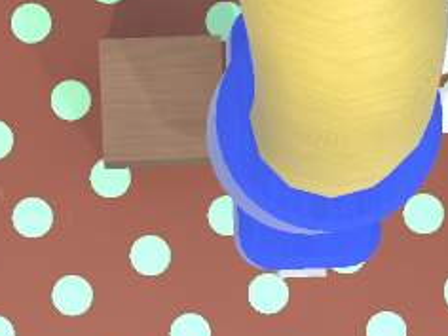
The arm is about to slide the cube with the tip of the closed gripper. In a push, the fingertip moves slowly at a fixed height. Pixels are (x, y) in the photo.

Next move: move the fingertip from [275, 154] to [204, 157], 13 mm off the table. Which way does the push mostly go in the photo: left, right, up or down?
left

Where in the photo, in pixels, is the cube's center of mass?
[160, 104]

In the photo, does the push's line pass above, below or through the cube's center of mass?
Below it

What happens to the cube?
It slides, and turns clockwise by about 5° (seen from above).
